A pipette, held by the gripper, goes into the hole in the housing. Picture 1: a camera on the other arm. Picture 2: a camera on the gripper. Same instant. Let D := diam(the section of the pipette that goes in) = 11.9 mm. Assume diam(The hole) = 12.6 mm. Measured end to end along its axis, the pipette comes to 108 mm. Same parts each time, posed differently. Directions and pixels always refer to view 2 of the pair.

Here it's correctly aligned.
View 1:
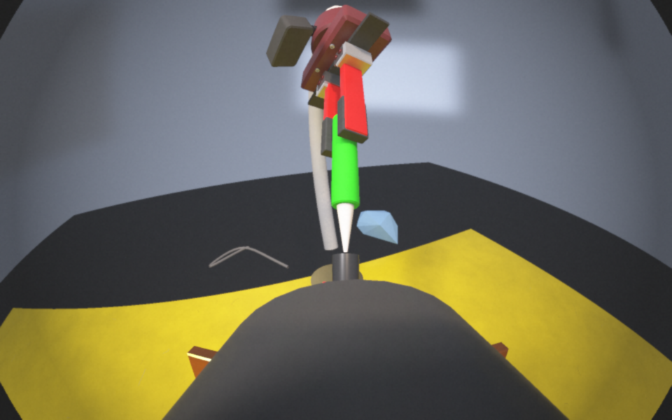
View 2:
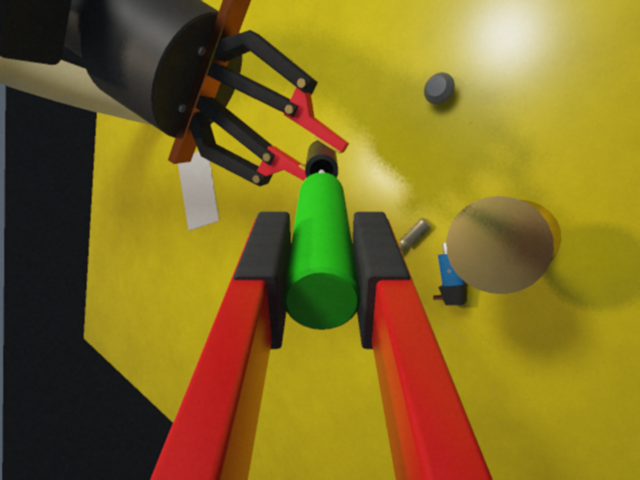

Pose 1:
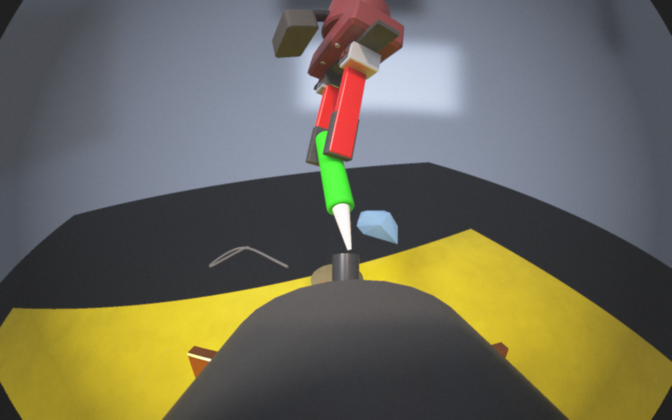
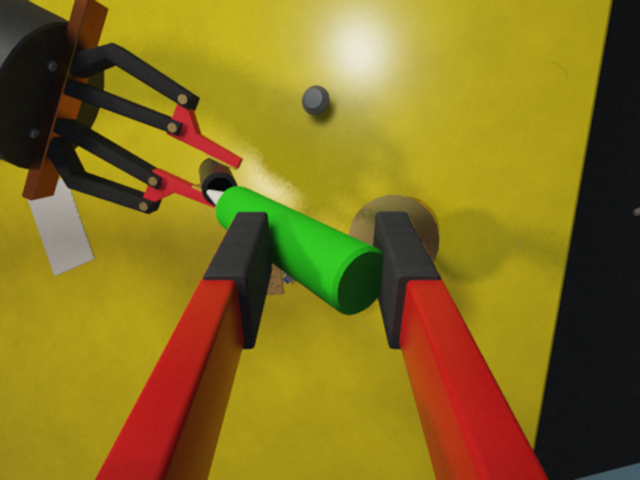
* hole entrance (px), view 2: (220, 189)
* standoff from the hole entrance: 3 mm

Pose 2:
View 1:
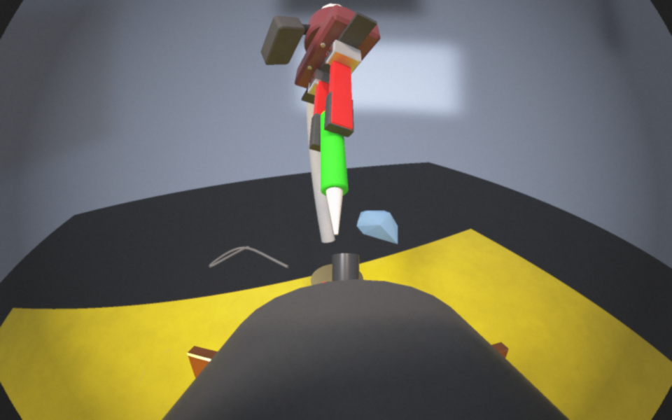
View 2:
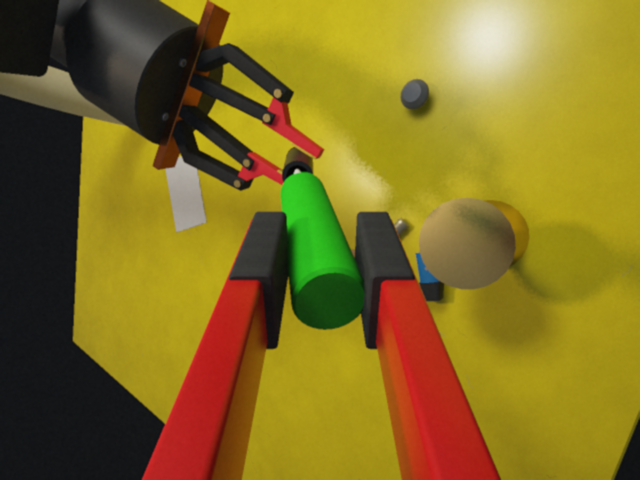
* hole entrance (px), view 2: (297, 176)
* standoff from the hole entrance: 13 mm

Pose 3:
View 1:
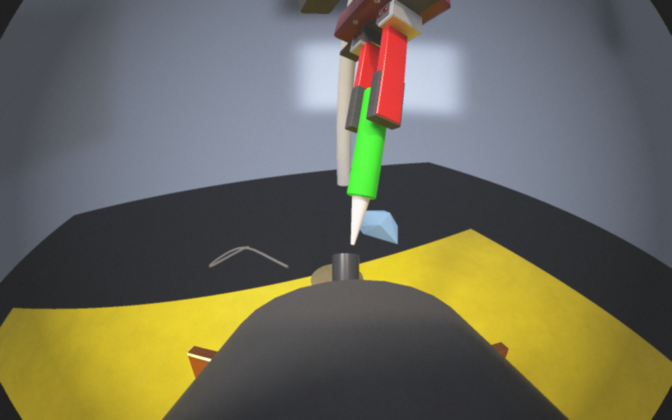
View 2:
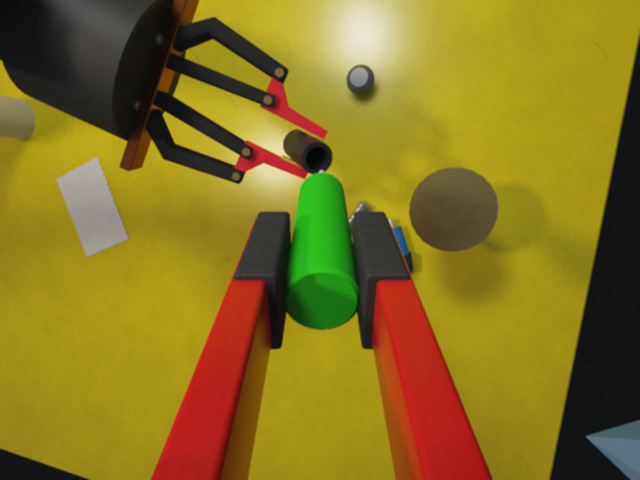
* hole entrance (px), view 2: (317, 158)
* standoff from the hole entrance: 8 mm

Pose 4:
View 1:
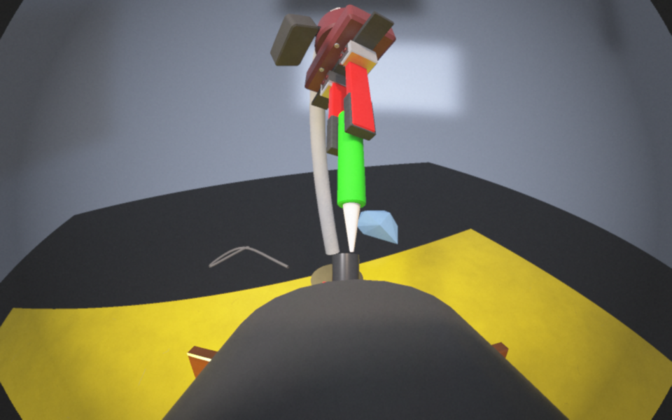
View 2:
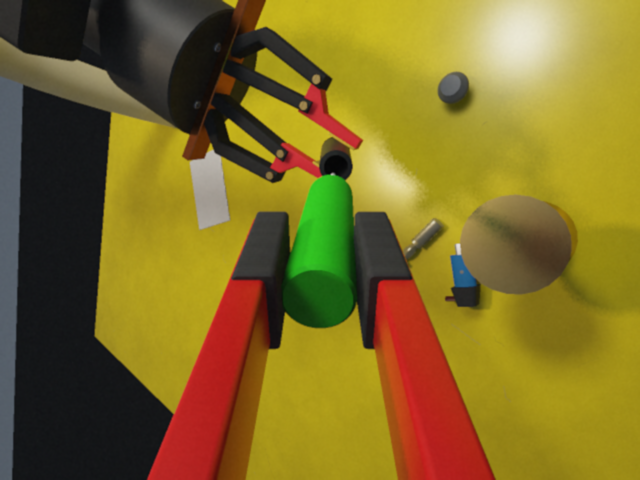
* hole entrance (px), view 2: (335, 167)
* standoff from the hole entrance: 3 mm

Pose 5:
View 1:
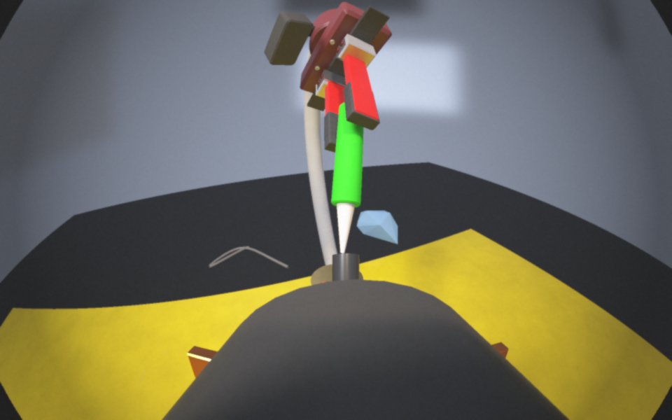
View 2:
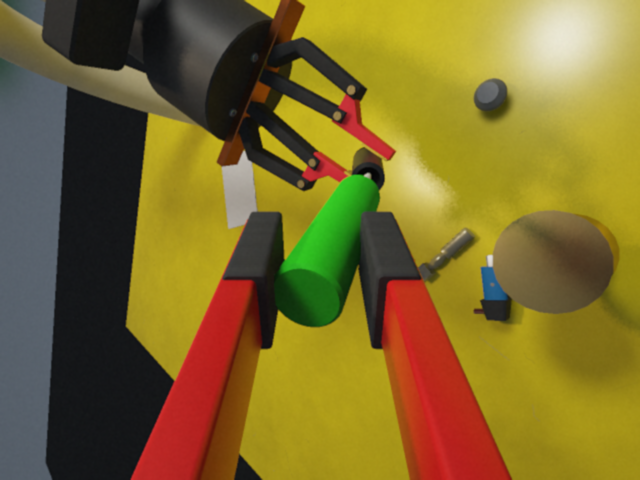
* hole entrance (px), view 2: (368, 178)
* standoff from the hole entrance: 2 mm
